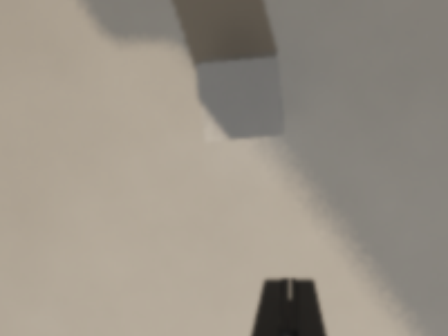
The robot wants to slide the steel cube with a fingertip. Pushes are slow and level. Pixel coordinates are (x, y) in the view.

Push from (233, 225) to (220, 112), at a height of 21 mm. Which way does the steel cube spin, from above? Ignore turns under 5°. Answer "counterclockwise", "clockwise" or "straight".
clockwise
